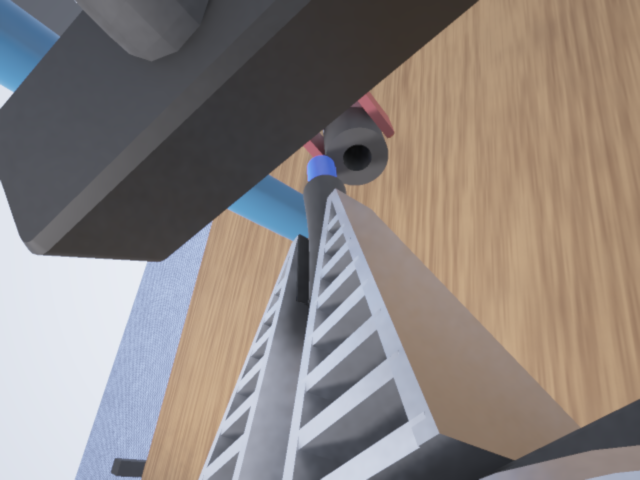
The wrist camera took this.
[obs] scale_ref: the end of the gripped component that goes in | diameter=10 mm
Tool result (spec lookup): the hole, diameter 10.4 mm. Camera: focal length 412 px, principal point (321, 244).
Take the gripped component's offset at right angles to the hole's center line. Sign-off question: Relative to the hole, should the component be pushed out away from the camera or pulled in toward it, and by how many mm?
In toward the camera, 0.8 mm

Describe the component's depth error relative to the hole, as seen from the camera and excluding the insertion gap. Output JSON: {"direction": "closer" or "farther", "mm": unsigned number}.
{"direction": "farther", "mm": 0.8}

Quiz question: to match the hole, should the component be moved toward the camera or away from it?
Toward it

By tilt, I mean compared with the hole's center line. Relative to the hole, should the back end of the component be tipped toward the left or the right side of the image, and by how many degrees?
Toward the left side, 2 degrees

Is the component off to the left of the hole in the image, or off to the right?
It's off to the left.

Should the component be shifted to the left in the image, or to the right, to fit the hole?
It should be shifted to the right.
